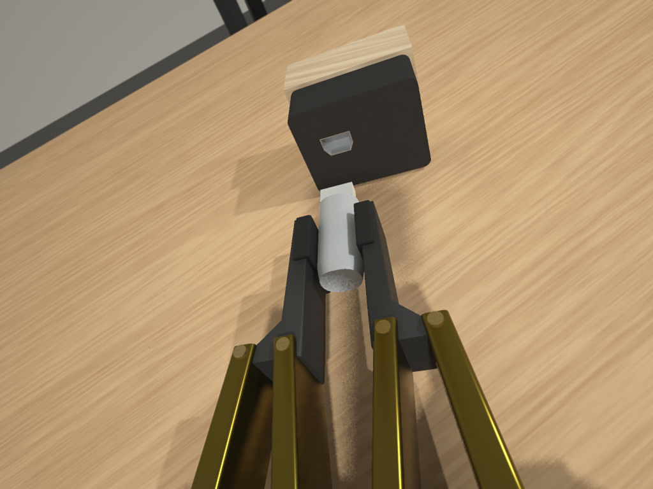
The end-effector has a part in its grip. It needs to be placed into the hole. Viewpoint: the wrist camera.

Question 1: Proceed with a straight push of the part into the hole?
Yes. It's lined up and straight, so slide it straight in.
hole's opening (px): [337, 144]
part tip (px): [339, 193]
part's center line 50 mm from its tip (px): [341, 280]
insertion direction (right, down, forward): [0.00, -0.74, 0.67]
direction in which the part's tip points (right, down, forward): [0.01, -0.74, 0.67]
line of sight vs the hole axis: 33°
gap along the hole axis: 40.3 mm
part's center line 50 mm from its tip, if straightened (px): [341, 280]
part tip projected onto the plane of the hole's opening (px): [338, 144]
